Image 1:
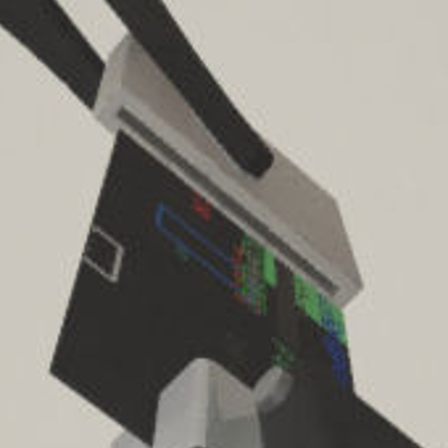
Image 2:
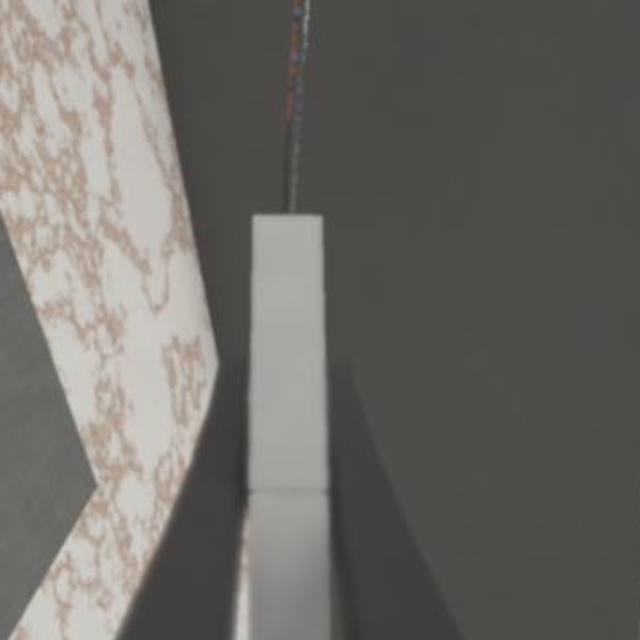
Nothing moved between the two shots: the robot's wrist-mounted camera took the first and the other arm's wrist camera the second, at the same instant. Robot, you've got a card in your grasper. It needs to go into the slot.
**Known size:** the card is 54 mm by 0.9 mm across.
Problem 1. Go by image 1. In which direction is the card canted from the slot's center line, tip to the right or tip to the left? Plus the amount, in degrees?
right, 2°

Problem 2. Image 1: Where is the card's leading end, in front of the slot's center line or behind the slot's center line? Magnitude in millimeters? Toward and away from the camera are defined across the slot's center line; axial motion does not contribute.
0 mm

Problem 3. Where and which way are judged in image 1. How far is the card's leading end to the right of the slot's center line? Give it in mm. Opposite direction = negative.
0

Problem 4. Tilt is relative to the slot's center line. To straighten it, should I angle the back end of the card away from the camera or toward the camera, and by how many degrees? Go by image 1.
Toward the camera, 2 degrees

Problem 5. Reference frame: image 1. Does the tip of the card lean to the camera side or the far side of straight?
It leans to the camera side, by 2°.
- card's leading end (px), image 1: (234, 224)
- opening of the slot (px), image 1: (232, 205)
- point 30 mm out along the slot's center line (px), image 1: (237, 264)
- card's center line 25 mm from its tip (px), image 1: (232, 283)
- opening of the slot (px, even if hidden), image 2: (285, 327)
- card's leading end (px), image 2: (285, 271)
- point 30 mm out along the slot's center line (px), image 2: (285, 173)
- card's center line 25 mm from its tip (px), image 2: (293, 148)
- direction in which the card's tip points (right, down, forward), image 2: [-0.04, 0.94, -0.34]
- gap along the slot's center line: 10 mm
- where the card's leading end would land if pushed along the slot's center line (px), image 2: (285, 327)
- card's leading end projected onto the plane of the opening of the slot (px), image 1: (232, 205)
